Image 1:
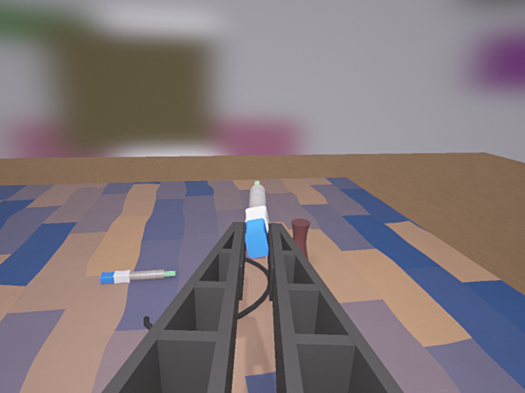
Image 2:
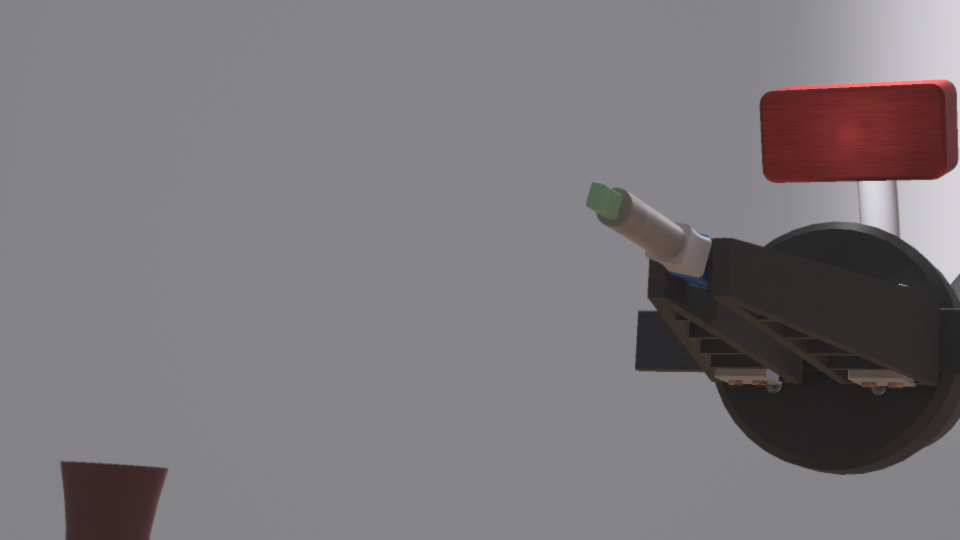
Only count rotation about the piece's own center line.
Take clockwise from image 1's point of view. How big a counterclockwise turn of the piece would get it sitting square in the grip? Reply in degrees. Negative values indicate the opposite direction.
-13
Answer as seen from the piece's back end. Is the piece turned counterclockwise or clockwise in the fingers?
counterclockwise
